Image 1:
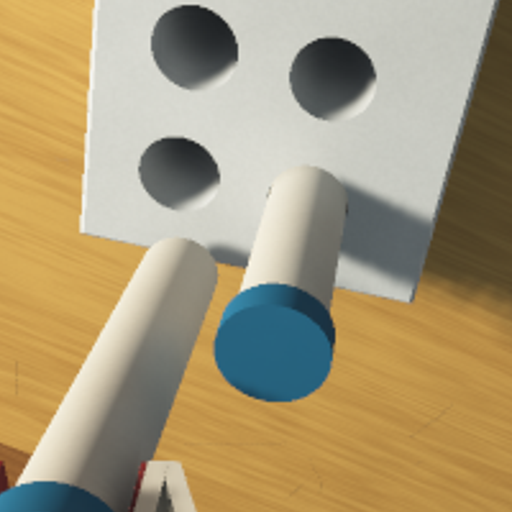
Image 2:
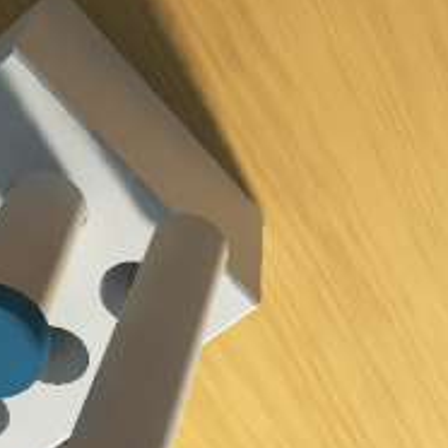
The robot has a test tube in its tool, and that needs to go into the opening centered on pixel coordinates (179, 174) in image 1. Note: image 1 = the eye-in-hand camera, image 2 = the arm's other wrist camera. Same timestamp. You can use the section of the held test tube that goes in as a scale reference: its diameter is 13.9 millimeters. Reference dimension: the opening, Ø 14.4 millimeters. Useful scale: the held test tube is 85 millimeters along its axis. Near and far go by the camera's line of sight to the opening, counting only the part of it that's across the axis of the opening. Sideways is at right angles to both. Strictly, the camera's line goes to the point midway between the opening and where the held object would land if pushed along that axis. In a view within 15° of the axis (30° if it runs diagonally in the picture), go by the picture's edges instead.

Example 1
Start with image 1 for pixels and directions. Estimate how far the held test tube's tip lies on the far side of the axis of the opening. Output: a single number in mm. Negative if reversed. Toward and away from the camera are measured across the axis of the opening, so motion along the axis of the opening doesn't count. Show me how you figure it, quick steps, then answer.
Image 1: leading end at (180, 271), opening at (179, 174)
Image 2: leading end at (191, 244), opening at (137, 293)
Let g be the gap along the axis, d the offset away from image 1's camera, and s the offset to the right in image 1
s ≈ 7.1 mm
In image 1 it looks 15.5 mm out along the axis: 0.48 g + 0.88 d - 0.04 s = 15.5
In image 2 it looks -11.1 mm out along the axis: 0.52 g - 0.56 d - 0.65 s = -11.1
Solving: g = 4.3 mm, d = 15.6 mm
So: 15.6

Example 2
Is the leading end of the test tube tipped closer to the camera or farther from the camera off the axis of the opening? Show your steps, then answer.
If it were straight, the test tube would be seen about 33° from end-on
It's seen about 25° from end-on
Its tail end leans 33 - 25 = 8° closer to the camera, so its leading end points farther from the camera
So: Farther
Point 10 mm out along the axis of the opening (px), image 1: (167, 200)
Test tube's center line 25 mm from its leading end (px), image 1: (152, 331)
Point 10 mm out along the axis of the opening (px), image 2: (130, 321)
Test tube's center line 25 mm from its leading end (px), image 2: (162, 326)
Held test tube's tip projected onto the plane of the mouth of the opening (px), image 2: (192, 233)
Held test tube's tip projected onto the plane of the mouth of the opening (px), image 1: (185, 259)

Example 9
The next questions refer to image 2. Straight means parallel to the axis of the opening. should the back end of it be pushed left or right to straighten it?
right

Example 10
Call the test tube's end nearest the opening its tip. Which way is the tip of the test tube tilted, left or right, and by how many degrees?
Right, 5 degrees
